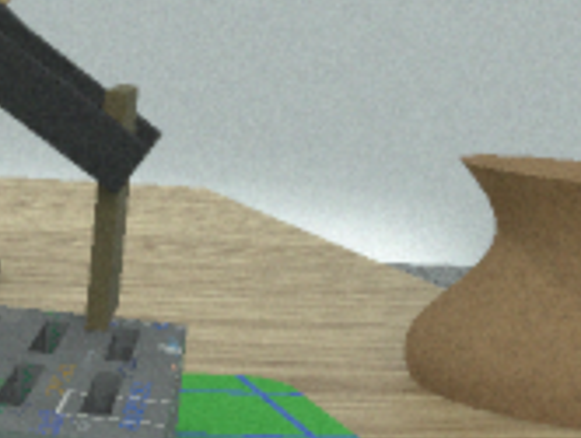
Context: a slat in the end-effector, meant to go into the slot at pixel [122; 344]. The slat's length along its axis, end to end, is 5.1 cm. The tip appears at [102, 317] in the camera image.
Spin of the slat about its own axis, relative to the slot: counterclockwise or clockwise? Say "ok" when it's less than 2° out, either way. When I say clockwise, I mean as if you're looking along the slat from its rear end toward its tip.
ok

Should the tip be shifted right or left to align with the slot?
Right

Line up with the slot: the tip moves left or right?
Right

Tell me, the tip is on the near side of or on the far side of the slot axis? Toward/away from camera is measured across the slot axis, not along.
Far side
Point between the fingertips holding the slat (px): [141, 162]
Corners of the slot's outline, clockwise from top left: [116, 327], [141, 330], [129, 362], [102, 359]
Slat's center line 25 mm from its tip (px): [112, 205]
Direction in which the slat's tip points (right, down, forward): [-0.08, 0.97, 0.21]
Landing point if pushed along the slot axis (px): [101, 325]
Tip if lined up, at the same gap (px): [123, 335]
